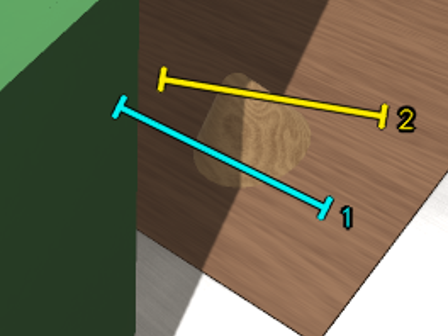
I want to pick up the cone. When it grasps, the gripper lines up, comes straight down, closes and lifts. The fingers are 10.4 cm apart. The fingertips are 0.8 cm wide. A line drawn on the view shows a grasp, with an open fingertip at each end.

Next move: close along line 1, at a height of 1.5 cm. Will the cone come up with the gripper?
No.
